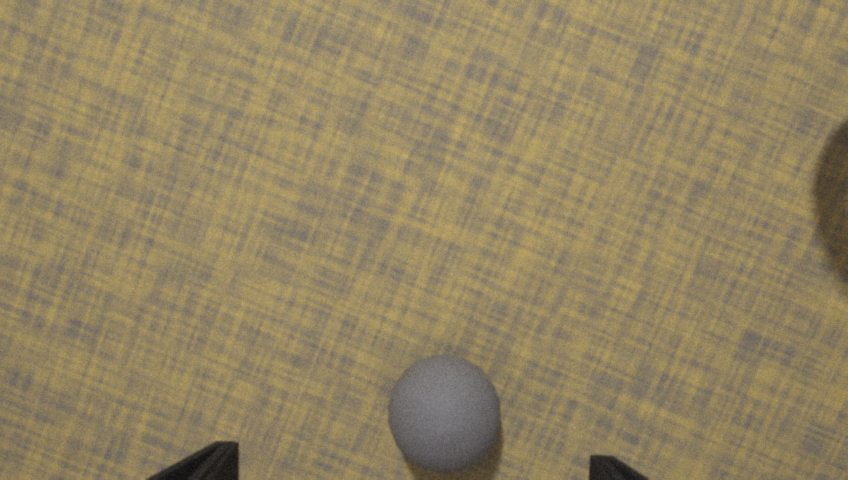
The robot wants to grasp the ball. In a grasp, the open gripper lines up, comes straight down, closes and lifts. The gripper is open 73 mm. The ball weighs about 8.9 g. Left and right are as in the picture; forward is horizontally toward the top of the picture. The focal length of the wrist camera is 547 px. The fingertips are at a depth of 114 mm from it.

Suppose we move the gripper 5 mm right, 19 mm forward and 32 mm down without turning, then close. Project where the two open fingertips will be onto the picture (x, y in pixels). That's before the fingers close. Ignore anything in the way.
(298, 332) and (573, 342)

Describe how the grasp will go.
The fingers miss it, and close on air.
